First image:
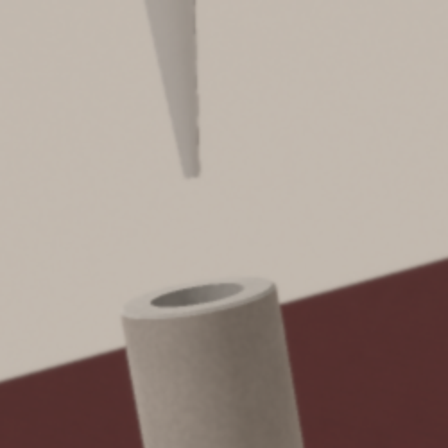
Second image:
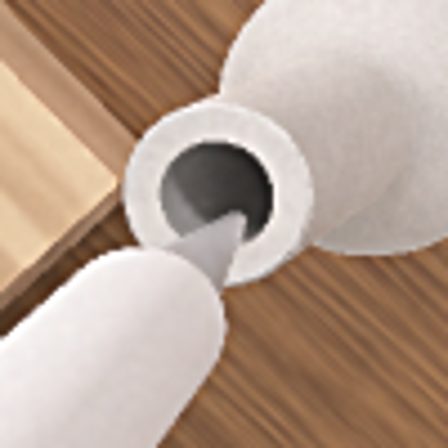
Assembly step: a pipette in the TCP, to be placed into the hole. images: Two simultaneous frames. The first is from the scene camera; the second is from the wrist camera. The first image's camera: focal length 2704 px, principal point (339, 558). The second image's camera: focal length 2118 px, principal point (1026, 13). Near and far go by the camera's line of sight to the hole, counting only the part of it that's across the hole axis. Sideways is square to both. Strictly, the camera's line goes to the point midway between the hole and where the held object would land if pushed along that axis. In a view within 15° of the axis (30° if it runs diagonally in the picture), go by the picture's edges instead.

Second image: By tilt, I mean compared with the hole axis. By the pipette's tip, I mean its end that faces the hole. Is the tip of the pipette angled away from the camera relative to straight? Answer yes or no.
yes

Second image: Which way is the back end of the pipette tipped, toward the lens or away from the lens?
Toward the lens

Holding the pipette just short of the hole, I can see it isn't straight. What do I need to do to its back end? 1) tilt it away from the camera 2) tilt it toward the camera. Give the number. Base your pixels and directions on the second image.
1

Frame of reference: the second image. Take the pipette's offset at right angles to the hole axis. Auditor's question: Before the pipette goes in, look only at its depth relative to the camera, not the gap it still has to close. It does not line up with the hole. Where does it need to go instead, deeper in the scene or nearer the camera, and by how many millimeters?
Deeper in the scene, 5 mm

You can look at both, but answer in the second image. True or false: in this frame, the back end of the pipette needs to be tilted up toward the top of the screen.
True

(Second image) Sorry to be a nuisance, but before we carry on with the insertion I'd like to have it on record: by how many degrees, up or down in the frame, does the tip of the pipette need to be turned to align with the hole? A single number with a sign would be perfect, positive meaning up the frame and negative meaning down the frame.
-4°
